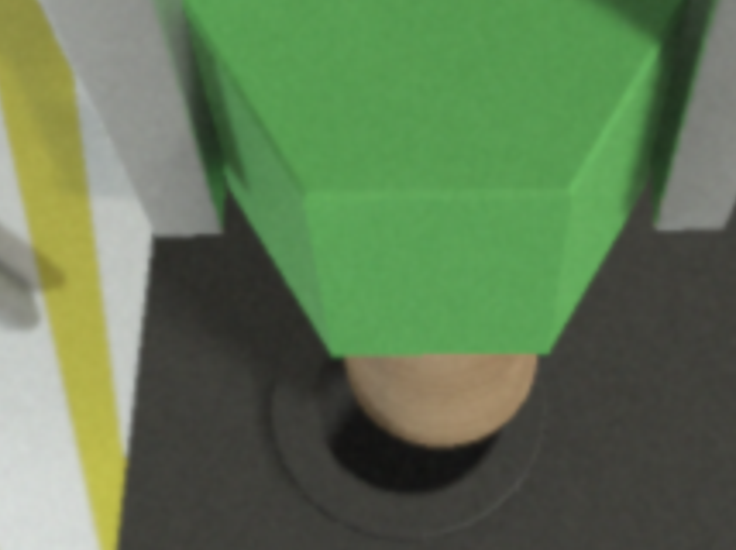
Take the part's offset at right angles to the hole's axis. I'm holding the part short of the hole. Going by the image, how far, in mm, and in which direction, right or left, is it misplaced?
4 mm, right
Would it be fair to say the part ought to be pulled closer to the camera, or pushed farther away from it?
pulled
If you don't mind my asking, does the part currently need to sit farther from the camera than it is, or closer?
closer
